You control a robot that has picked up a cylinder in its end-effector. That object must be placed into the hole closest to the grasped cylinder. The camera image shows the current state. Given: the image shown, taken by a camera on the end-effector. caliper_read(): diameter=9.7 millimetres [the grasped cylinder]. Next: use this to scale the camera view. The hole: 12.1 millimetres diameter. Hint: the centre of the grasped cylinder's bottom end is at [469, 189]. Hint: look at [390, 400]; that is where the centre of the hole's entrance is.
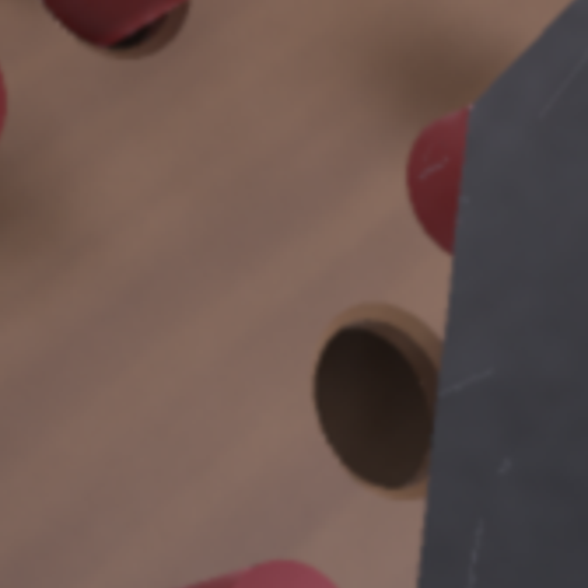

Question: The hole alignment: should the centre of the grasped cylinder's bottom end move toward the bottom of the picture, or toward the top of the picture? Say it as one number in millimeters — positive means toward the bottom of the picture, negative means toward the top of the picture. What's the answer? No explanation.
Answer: 11.0

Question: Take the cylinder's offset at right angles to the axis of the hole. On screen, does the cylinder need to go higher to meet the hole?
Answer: No

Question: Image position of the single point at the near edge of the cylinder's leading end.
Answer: [412, 209]

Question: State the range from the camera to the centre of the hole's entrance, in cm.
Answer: 19.6 cm

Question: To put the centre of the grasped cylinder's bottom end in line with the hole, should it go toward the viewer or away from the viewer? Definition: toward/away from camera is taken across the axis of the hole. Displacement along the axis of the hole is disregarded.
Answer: away

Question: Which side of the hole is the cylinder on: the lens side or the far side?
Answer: the lens side

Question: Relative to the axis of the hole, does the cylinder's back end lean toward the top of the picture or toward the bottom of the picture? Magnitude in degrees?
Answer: 1.5 deg down

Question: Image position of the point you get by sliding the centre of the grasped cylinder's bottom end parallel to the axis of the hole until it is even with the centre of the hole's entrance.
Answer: [277, 273]

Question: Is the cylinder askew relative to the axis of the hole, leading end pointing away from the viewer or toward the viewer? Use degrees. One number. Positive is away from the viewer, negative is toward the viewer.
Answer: 5.3

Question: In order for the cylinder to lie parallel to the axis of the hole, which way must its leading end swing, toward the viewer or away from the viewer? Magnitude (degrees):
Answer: 5.3 deg toward
